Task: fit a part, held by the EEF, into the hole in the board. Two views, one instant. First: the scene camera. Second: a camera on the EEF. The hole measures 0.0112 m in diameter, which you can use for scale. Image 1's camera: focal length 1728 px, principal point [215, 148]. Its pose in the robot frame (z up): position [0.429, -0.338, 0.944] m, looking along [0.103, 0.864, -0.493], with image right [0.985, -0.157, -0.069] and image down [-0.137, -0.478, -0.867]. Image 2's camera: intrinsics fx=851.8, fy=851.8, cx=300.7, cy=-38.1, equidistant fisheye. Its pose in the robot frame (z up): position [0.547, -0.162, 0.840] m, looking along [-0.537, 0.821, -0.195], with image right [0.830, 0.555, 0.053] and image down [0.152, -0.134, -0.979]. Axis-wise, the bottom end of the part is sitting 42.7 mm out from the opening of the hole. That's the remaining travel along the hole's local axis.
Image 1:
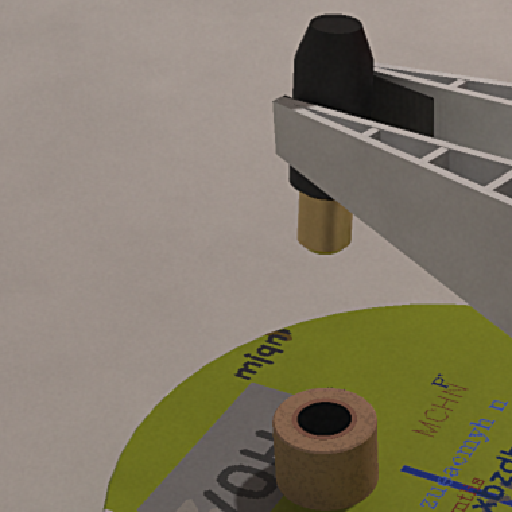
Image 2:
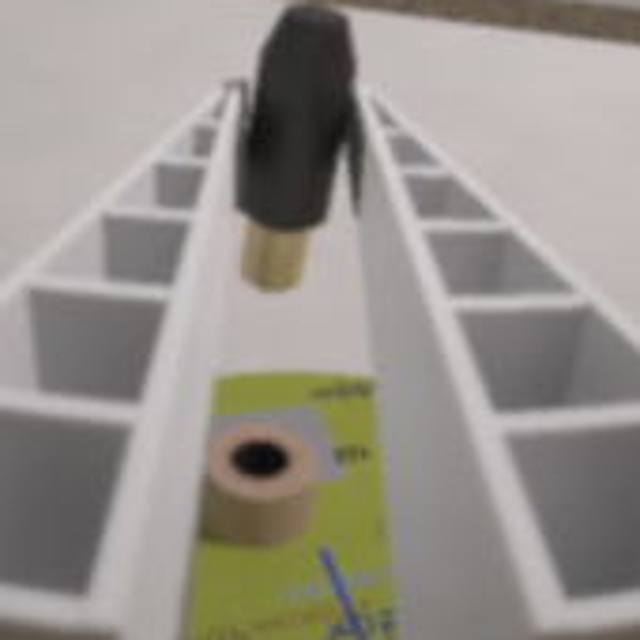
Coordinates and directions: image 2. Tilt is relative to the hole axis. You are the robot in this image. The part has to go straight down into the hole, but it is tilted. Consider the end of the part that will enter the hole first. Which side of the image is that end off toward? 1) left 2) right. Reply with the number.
1

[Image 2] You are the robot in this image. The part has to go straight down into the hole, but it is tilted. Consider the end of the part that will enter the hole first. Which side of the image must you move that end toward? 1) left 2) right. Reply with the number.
2

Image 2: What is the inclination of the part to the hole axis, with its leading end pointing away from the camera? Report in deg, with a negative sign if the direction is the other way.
1.0

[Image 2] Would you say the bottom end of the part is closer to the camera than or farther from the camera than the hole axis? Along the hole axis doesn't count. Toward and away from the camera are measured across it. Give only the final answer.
closer

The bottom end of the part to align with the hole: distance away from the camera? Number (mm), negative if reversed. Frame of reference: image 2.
1.8
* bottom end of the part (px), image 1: [323, 245]
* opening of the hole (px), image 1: [324, 418]
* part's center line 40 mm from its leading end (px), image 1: [334, 52]
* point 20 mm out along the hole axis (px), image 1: [320, 338]
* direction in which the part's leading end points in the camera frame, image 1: [-0.02, 0.90, 0.44]
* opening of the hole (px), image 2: [260, 459]
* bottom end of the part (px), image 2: [269, 281]
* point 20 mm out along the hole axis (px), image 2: [263, 381]
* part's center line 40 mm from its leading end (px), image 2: [310, 49]
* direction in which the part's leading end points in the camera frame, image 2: [-0.16, 0.96, 0.21]
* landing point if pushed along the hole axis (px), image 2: [261, 465]
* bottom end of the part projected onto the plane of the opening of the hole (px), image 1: [331, 421]
